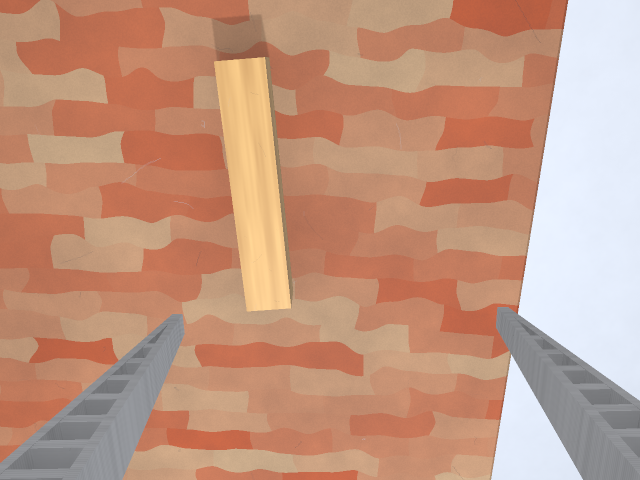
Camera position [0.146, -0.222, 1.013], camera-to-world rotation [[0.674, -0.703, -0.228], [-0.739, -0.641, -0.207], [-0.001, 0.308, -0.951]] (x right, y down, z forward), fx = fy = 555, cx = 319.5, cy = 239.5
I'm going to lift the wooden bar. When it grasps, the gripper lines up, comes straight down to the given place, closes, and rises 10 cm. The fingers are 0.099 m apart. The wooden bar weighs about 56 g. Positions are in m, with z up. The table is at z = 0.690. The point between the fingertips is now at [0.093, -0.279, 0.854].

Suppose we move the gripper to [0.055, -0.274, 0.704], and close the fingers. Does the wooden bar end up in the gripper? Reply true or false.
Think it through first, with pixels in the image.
Open fingertips: [196, 245] and [365, 241]
Their height above the table: 0.014 m
Way in: clear.
The fingers overlap it by 0.011 m from their tips.
Width at the pads: 0.027 m
Once gripped, the pads press on it about 10° from head-on.
Weight: about 56 g
Center of mass: [257, 188], 0.033 m horizontally from the middle of where it's gripped
The pads can hold that.
Answer: true

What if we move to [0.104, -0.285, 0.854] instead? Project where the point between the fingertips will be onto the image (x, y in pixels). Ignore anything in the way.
[379, 307]

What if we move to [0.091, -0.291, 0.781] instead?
[350, 265]

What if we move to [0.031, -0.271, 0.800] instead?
[224, 348]
